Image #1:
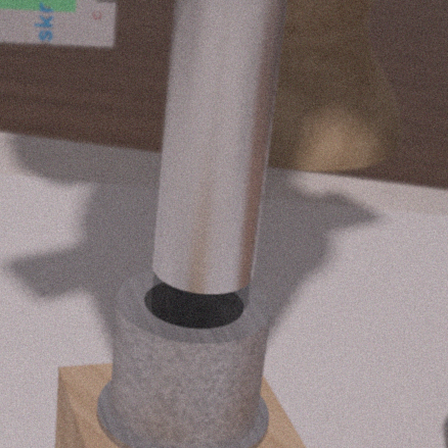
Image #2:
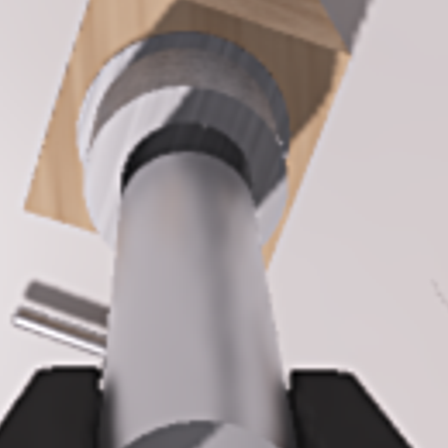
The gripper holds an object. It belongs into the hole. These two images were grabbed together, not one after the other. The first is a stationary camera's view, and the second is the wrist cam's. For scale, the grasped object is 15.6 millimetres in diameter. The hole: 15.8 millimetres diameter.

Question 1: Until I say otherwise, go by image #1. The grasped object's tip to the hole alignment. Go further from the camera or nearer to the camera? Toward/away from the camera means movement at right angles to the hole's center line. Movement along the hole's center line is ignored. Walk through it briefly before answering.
Image #1: leading end at (203, 269), hole at (194, 303)
Image #2: leading end at (186, 216), hole at (186, 185)
Let g be the gap along the axis, d the offset away from image #1's camera, and s the offset to the right in image #1
s ≈ 0.9 mm
In image #1 it looks 5.4 mm out along the axis: 0.87 g + 0.49 d = 5.4
In image #2 it looks 3.6 mm out along the axis: 0.33 g - 0.72 d + 0.61 s = 3.6
Solving: g = 6.8 mm, d = -1.1 mm
Answer: further
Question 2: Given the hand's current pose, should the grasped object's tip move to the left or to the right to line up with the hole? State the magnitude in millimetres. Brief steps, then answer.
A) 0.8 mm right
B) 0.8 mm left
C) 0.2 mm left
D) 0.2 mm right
Leading end at (203, 269), hole at (194, 303)
Gap along the axis ≈ 6.8 mm
Pushed straight in, it lands at (199, 307)
Its miss has a component of 5.4 px to the right
Scale that way ≈ 6.37 px/mm
Offset = 5.4 / 6.37 = 0.8 mm
Answer: B
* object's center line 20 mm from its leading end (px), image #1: (215, 149)
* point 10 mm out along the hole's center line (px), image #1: (199, 246)
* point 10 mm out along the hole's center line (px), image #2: (187, 214)
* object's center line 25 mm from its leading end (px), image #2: (190, 306)
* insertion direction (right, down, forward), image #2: [-0.03, -0.42, 0.91]
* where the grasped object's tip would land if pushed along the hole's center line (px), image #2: (185, 196)
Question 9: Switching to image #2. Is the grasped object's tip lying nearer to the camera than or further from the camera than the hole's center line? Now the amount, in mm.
1.4 mm further
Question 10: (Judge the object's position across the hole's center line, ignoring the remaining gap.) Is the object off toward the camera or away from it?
away
